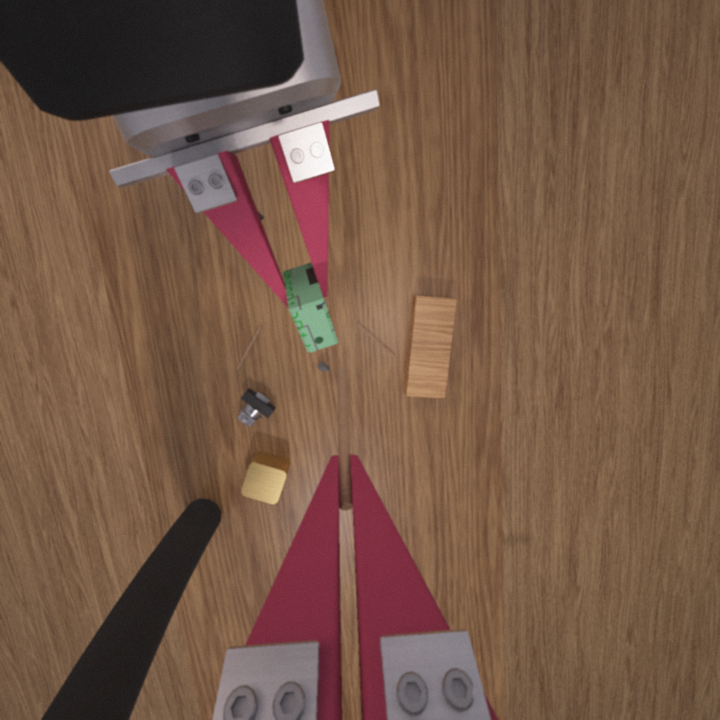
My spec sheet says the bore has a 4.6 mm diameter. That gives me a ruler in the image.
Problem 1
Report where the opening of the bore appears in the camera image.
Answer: [318, 340]
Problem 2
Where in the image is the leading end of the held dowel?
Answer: [341, 370]
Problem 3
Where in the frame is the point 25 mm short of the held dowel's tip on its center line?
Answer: [342, 408]
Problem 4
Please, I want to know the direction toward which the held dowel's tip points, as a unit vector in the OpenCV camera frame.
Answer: [-0.06, -0.59, 0.81]
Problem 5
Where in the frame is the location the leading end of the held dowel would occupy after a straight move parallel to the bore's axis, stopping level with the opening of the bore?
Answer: [334, 345]
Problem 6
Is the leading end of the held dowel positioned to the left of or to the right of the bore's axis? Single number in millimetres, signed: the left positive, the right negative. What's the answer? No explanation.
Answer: -6.6
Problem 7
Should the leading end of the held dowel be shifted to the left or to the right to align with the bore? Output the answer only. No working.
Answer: left
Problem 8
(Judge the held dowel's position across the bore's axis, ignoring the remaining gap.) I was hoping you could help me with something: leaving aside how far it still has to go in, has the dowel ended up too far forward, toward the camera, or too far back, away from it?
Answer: back
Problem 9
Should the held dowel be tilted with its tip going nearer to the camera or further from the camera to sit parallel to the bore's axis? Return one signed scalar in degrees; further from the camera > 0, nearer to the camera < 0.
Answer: -7
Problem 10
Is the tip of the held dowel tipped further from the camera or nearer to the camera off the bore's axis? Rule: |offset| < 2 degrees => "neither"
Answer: further
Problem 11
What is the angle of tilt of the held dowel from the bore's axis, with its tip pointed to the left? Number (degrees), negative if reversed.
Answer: -9
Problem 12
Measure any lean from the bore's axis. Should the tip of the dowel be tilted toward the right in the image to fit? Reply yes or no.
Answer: no
